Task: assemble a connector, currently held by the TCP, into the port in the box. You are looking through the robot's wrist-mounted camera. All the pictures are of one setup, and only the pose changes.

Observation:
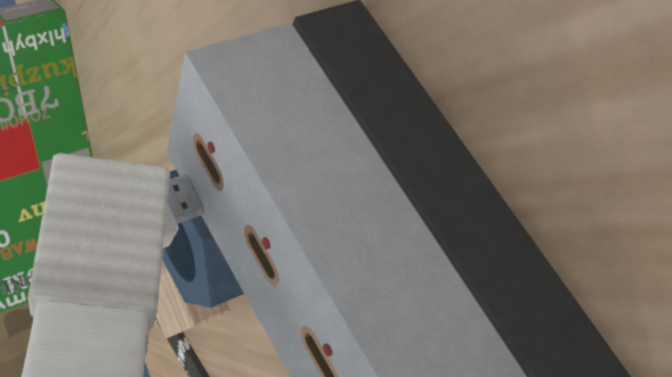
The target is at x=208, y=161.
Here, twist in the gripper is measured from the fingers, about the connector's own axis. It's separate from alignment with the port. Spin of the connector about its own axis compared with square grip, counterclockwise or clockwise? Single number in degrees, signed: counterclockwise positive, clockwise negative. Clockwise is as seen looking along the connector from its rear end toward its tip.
-8
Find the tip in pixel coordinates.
x=195, y=194
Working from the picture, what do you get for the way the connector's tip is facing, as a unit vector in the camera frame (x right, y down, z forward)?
[0.88, -0.33, 0.35]
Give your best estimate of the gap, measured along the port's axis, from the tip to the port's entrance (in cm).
0.02 cm

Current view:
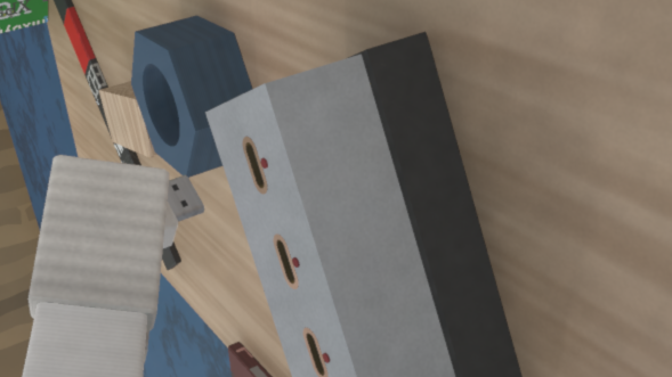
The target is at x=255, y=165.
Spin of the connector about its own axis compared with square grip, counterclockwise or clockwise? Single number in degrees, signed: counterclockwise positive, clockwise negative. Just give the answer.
0
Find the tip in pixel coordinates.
x=194, y=193
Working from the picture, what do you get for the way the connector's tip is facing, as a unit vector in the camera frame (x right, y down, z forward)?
[0.87, -0.34, 0.36]
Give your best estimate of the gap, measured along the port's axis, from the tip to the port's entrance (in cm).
1.22 cm

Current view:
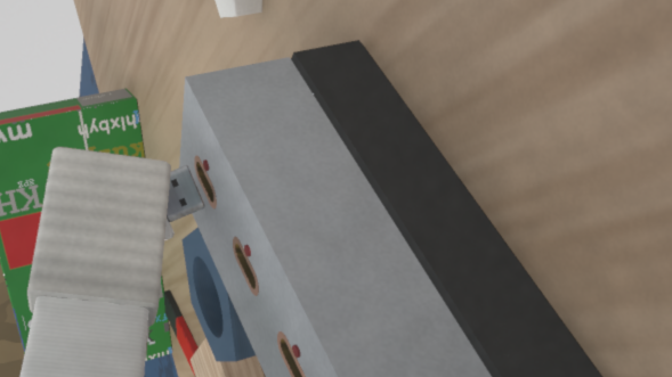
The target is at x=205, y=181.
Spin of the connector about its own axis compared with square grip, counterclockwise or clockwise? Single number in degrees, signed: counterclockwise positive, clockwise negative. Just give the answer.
-22
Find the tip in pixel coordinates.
x=196, y=185
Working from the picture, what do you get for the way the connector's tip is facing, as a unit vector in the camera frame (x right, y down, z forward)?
[0.92, -0.39, 0.01]
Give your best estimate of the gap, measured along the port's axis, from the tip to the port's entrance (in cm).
0.21 cm

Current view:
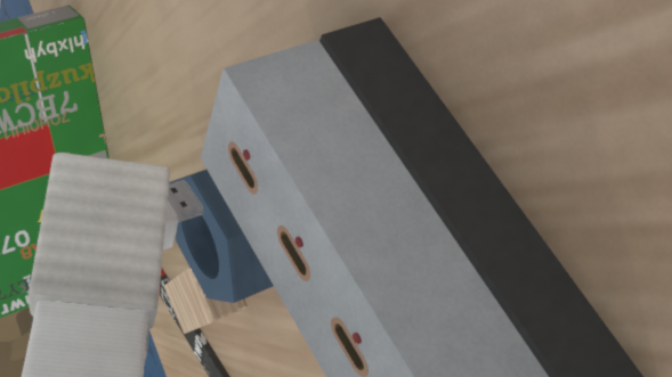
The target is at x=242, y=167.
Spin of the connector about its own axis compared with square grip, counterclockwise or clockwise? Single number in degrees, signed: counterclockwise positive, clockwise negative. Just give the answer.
10
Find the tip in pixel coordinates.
x=193, y=196
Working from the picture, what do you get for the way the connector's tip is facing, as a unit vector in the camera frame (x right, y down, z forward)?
[0.85, -0.31, 0.42]
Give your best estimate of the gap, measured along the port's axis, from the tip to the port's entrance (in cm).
0.97 cm

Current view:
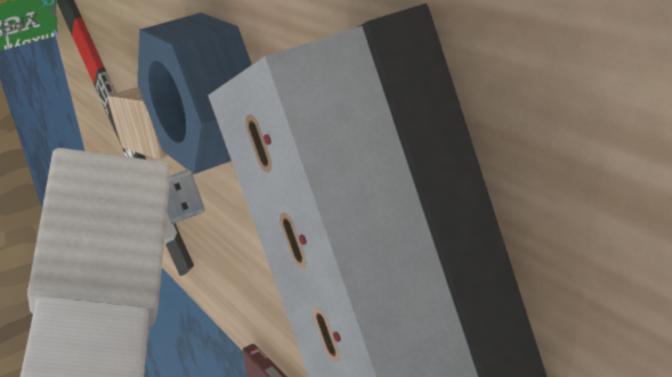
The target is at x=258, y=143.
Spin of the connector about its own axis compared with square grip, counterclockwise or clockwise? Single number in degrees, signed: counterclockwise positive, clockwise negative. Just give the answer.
-27
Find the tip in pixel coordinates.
x=197, y=190
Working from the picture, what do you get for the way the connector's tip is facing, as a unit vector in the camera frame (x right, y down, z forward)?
[0.92, -0.36, 0.16]
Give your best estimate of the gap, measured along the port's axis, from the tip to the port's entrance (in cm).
1.43 cm

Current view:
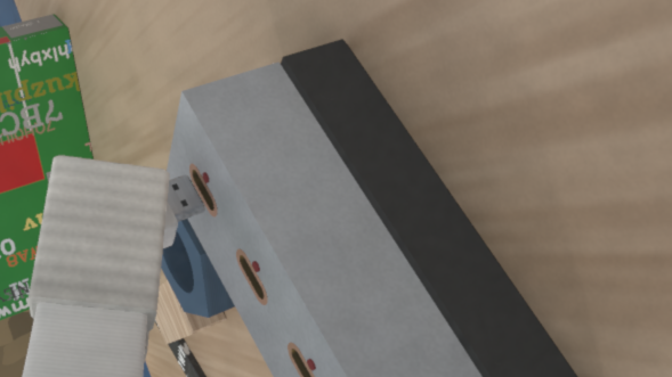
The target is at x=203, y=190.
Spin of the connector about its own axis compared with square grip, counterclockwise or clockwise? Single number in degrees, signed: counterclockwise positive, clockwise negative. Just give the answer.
0
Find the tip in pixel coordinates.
x=195, y=192
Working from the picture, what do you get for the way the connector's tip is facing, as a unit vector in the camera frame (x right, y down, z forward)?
[0.88, -0.35, 0.34]
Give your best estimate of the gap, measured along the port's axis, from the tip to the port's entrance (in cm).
0.17 cm

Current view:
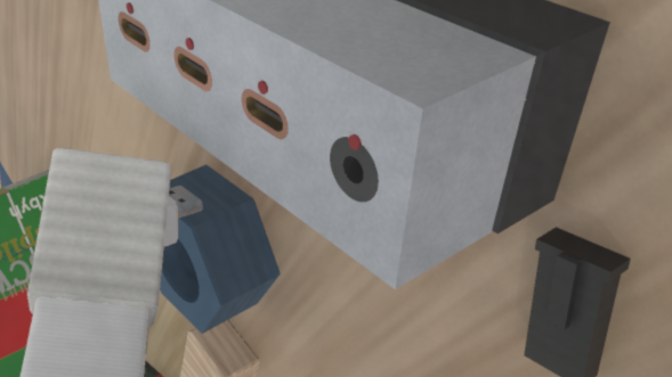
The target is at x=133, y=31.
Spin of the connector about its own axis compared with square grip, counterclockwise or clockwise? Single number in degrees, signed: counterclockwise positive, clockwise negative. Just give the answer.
29
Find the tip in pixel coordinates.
x=191, y=197
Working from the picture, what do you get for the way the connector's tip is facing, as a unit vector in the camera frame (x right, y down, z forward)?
[0.81, -0.31, 0.49]
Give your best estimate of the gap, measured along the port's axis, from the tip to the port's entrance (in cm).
0.22 cm

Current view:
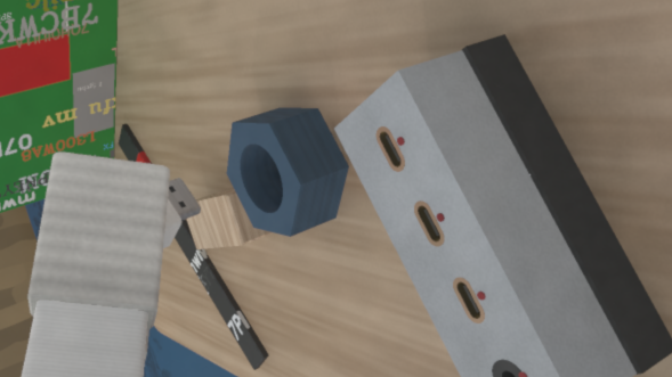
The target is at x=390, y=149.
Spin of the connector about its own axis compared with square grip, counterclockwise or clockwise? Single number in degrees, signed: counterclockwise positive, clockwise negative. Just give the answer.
-1
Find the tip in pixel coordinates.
x=189, y=195
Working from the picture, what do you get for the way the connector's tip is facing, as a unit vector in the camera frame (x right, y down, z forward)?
[0.78, -0.33, 0.53]
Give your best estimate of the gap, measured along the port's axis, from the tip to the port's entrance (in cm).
5.49 cm
